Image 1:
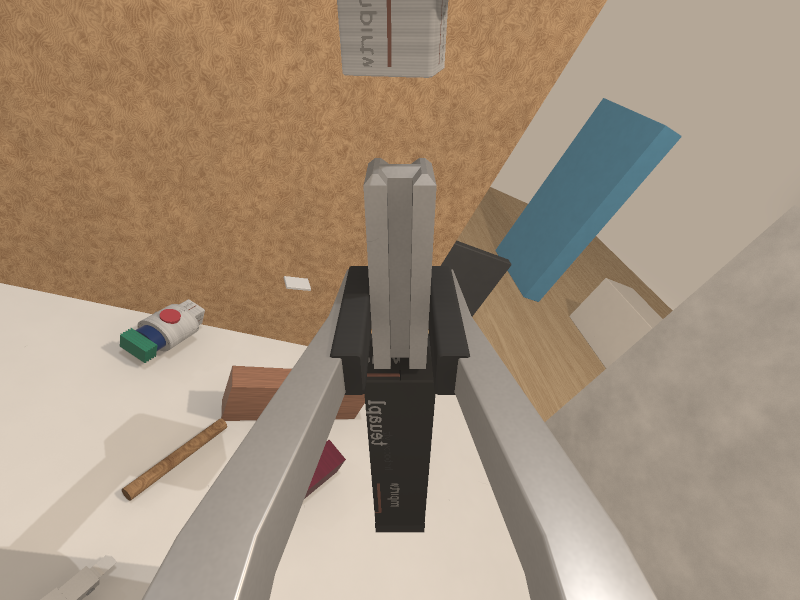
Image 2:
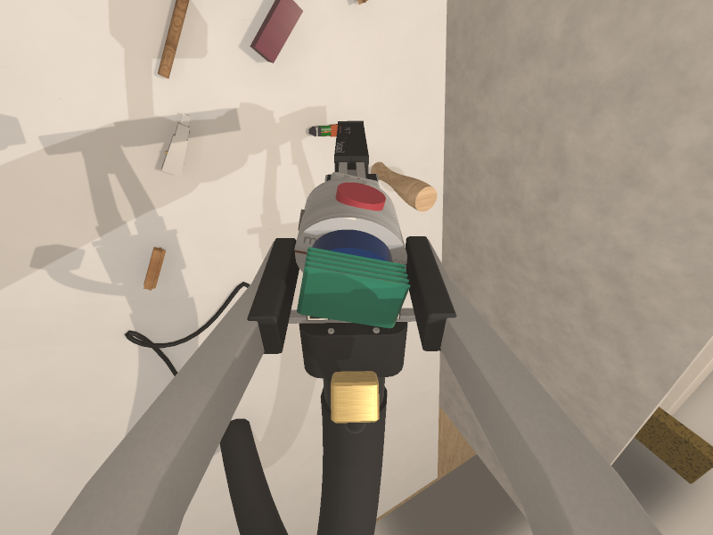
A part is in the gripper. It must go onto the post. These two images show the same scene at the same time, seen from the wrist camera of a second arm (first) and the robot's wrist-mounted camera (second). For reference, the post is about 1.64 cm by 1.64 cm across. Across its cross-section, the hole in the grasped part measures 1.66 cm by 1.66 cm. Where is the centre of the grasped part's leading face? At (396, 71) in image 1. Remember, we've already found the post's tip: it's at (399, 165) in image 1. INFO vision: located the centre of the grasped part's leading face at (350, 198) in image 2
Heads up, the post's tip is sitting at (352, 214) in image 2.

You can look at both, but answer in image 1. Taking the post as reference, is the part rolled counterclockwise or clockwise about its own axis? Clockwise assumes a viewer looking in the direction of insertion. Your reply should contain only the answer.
Clockwise
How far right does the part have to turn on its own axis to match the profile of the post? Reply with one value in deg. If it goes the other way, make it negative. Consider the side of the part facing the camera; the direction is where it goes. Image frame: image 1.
13.2
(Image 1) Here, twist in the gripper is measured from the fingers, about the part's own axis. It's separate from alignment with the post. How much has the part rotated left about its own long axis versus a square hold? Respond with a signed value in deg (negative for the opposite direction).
13.2
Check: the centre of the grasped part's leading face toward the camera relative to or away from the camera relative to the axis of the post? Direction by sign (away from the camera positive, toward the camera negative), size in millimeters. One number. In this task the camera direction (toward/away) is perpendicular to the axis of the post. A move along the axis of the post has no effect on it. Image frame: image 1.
17
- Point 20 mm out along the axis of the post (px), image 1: (399, 67)
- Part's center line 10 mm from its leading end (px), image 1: (396, 21)
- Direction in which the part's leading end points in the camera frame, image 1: [0.00, 0.80, 0.59]
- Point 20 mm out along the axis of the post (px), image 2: (353, 233)
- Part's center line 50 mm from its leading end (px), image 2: (351, 259)
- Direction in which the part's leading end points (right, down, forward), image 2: [-0.02, -0.57, 0.82]
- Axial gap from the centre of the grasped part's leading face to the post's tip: 18 mm
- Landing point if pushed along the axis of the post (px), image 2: (350, 184)
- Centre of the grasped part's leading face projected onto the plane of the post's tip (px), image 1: (396, 146)
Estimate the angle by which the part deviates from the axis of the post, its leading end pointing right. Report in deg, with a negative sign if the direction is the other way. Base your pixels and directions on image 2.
0.0
